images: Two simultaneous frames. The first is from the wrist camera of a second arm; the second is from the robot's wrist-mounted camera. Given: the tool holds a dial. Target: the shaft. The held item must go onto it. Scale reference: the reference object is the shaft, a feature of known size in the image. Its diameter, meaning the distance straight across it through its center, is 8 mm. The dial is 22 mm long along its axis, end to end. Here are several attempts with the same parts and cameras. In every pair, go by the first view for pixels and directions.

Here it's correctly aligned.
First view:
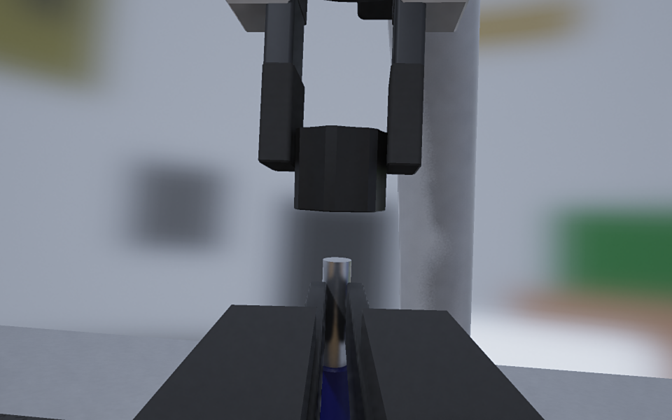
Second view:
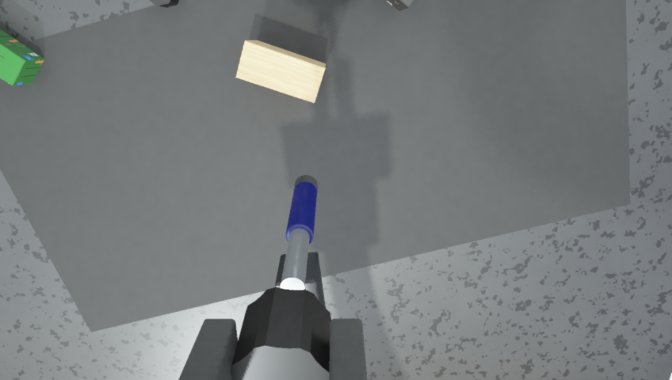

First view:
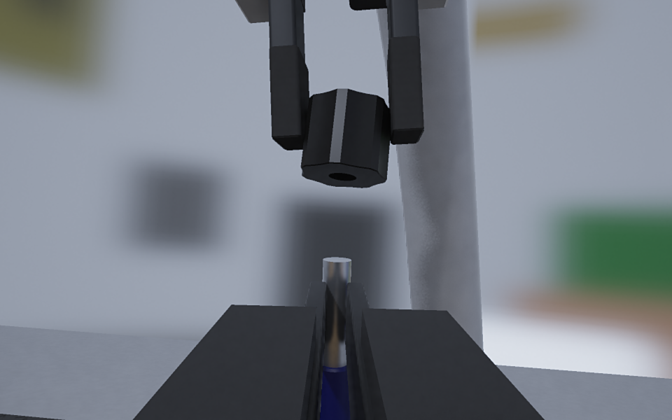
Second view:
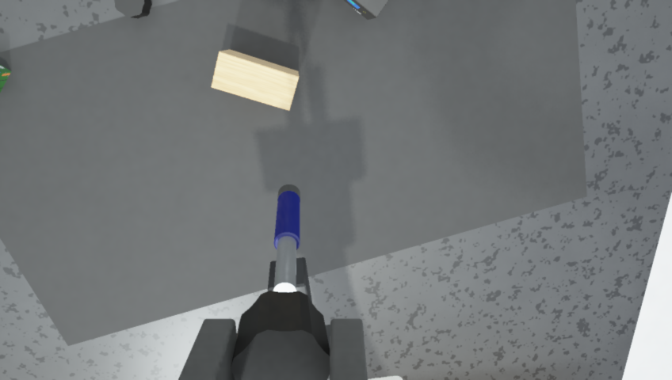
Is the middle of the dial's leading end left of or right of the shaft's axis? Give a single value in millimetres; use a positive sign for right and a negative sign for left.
0.8
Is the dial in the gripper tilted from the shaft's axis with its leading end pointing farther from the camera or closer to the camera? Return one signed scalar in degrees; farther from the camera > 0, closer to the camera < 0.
-14
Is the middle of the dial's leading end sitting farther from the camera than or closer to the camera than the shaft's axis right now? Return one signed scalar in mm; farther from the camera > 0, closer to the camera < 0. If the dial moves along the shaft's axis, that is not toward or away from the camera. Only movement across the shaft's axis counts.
6.5
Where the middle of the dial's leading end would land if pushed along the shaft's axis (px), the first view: [340, 256]

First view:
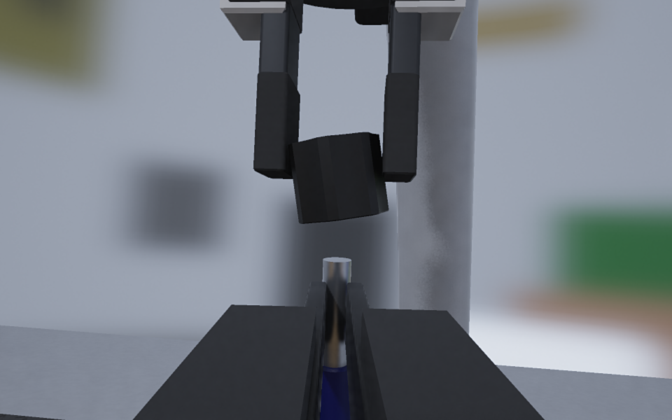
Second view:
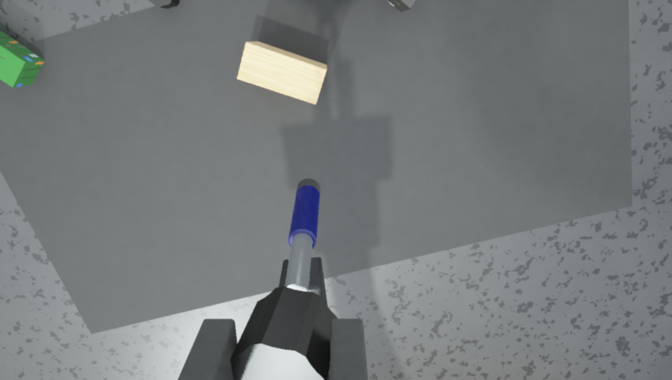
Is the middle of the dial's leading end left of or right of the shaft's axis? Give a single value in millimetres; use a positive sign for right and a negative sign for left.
1.3
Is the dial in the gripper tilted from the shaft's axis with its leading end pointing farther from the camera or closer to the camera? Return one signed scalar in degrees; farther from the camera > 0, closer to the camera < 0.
-1
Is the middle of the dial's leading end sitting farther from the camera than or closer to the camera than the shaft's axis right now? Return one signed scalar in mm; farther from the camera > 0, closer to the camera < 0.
0.6
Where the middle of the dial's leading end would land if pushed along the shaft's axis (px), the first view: [341, 259]

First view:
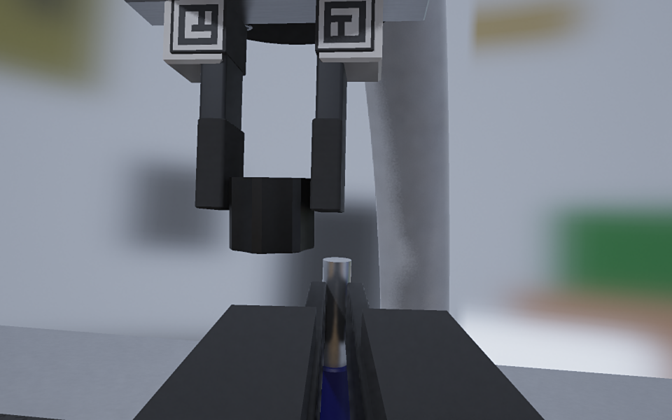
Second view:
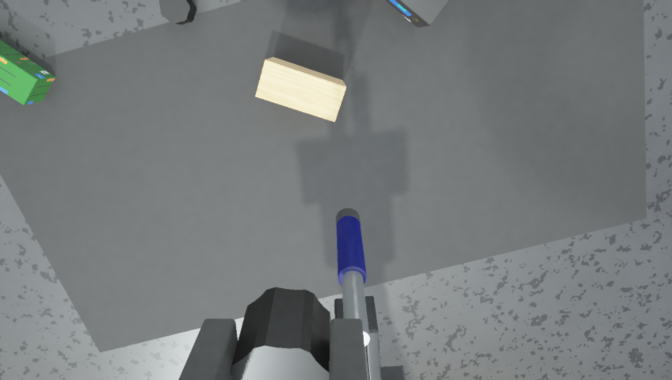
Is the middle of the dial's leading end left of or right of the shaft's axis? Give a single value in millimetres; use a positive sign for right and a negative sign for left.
-19.3
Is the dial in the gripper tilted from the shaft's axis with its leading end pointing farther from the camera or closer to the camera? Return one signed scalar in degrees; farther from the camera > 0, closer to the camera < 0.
0
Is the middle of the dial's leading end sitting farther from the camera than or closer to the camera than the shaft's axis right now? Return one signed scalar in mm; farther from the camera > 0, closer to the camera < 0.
13.5
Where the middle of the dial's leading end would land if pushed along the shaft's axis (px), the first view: [272, 251]
